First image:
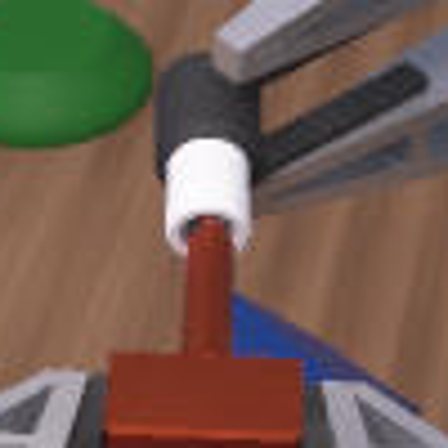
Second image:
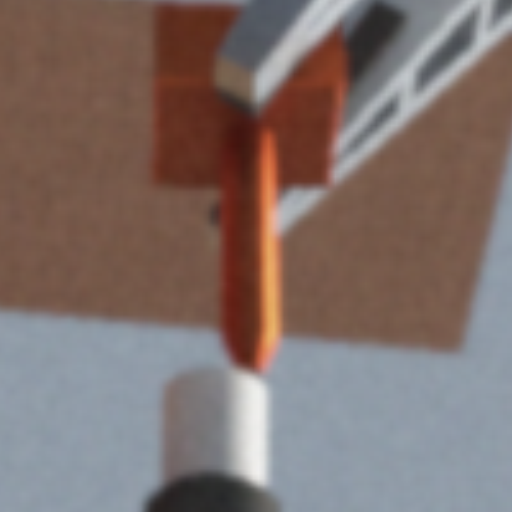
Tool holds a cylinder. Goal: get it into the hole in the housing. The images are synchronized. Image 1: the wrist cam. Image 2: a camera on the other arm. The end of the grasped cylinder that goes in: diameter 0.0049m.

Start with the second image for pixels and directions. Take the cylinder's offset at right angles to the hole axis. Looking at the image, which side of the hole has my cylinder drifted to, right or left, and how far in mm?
Right, 3.1 mm

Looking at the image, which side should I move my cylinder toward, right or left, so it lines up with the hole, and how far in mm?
Left, 3.1 mm
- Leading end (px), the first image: [211, 225]
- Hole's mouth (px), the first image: [208, 236]
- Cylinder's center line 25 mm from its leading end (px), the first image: [203, 418]
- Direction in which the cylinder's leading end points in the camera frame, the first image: [0.04, -0.69, 0.72]
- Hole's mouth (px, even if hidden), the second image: [213, 388]
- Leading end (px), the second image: [249, 371]
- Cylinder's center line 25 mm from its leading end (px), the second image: [245, 133]
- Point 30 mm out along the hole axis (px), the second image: [214, 99]
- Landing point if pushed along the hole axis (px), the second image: [249, 388]
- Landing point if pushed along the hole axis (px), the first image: [211, 214]

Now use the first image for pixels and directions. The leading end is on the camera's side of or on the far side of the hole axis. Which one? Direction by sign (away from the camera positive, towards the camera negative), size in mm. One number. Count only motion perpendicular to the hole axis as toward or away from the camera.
-3.0
